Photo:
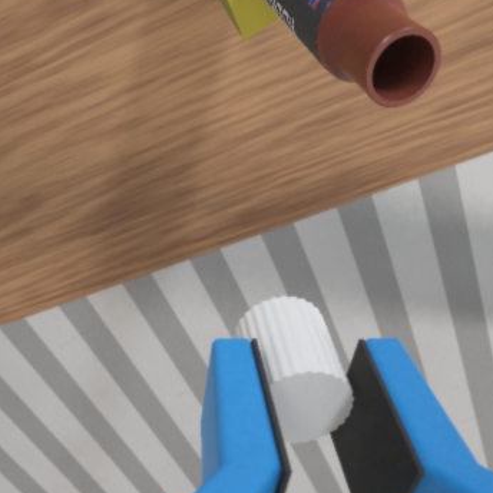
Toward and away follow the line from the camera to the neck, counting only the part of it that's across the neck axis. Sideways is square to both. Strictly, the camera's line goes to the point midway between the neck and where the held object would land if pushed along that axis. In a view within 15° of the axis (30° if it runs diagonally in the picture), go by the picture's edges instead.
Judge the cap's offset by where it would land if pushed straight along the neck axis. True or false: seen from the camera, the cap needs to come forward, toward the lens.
True
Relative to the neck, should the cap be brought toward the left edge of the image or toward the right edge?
It should be brought toward the right edge.
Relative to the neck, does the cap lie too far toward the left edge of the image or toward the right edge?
It lies too far toward the left edge.
